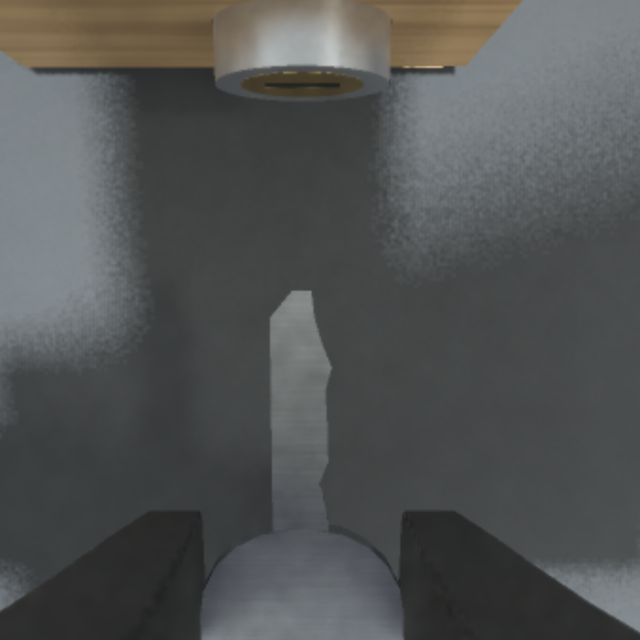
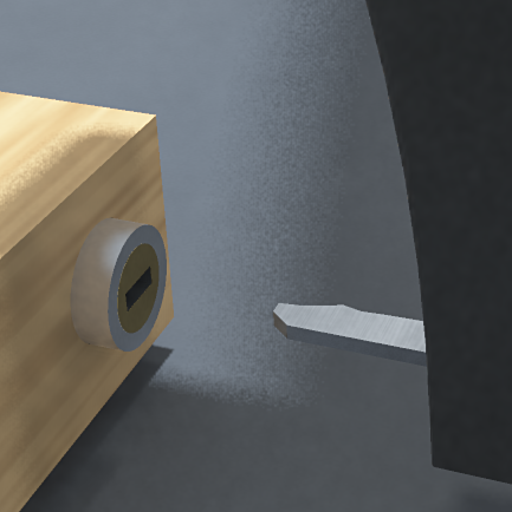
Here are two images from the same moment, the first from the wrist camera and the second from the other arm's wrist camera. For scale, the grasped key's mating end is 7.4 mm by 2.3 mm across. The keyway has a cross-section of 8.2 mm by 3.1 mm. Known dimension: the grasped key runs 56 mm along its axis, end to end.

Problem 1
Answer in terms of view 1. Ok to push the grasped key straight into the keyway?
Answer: Yes. It's lined up and straight, so push it straight in.
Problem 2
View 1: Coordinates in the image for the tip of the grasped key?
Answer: [301, 290]
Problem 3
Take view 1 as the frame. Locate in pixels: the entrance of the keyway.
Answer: [302, 85]
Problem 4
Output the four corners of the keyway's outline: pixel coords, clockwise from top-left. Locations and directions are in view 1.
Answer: [264, 82], [340, 82], [338, 87], [265, 87]
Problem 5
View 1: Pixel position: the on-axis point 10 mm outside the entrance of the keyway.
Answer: [302, 184]
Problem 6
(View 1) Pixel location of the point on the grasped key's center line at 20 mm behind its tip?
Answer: [301, 456]
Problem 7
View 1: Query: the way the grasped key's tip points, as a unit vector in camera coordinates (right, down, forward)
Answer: [0.00, -0.95, -0.31]
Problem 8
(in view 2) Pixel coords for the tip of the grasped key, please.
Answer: [276, 313]
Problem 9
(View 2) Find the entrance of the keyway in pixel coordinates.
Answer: [138, 288]
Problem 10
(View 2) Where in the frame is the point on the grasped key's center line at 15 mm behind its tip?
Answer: [377, 333]
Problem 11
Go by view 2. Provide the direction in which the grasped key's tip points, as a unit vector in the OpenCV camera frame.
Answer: [-0.95, -0.19, 0.26]
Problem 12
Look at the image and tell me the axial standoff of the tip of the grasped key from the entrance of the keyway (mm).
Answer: 21.6
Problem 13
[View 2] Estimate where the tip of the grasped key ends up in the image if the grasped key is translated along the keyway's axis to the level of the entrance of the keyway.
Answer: [138, 287]
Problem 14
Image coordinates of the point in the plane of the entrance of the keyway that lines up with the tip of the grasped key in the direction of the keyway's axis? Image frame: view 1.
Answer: [301, 84]
